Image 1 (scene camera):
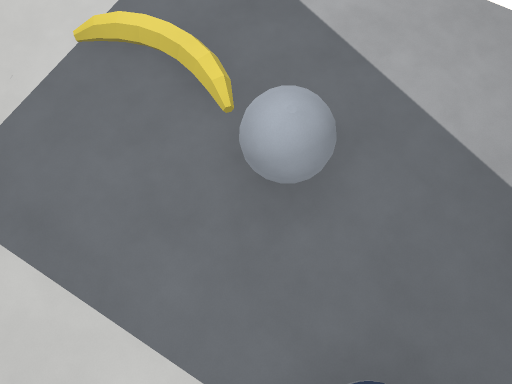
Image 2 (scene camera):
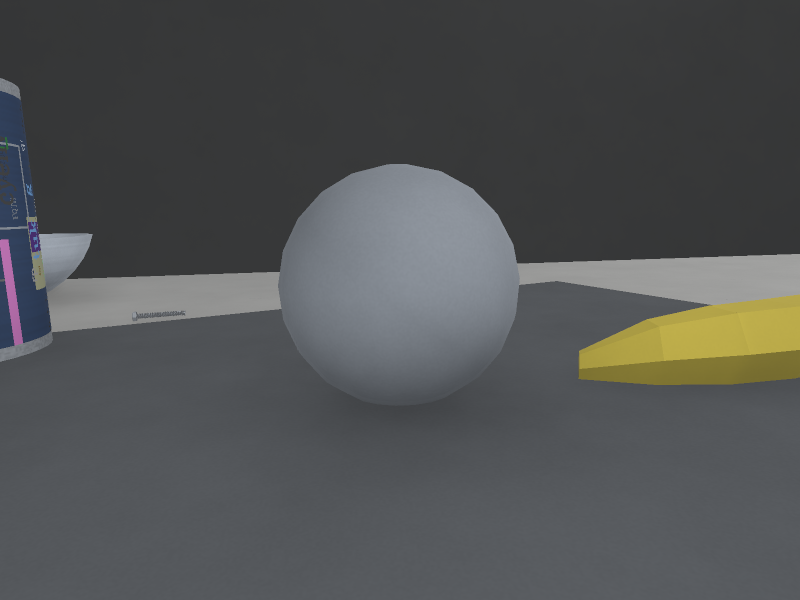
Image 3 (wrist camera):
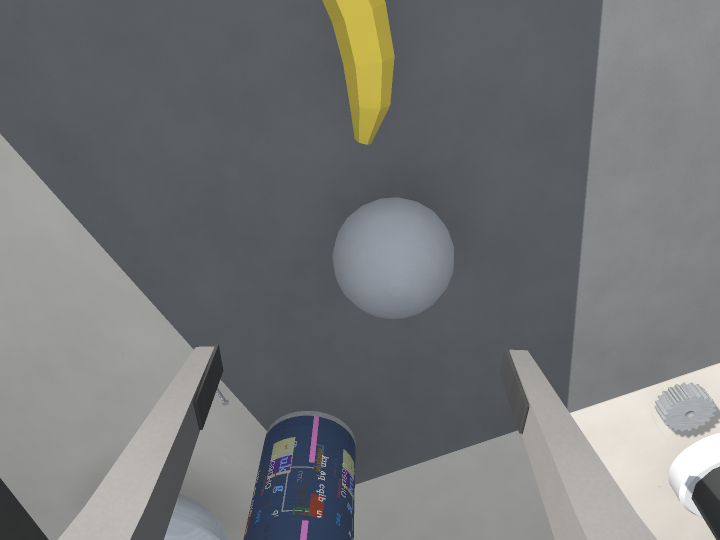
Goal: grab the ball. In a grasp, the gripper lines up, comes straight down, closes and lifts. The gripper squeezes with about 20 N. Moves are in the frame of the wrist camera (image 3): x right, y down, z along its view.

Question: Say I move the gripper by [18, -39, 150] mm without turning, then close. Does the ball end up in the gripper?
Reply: Yes
